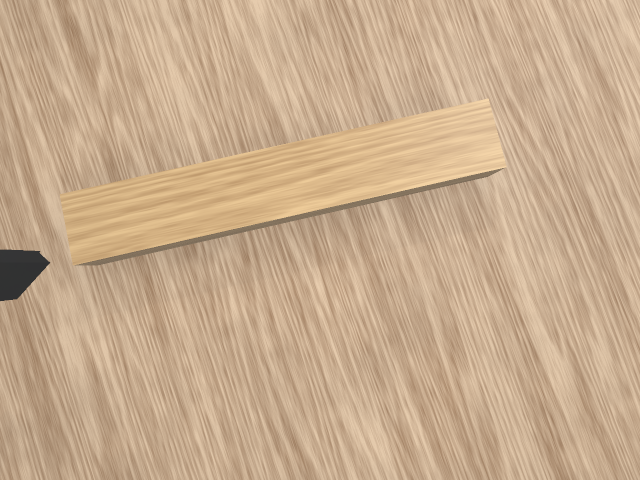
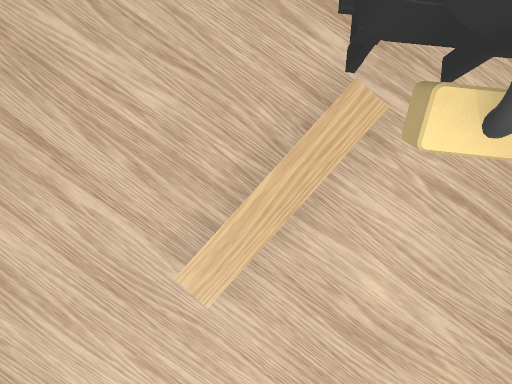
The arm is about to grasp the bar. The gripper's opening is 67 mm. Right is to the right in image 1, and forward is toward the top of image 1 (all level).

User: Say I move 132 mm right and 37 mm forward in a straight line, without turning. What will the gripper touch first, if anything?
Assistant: Nothing
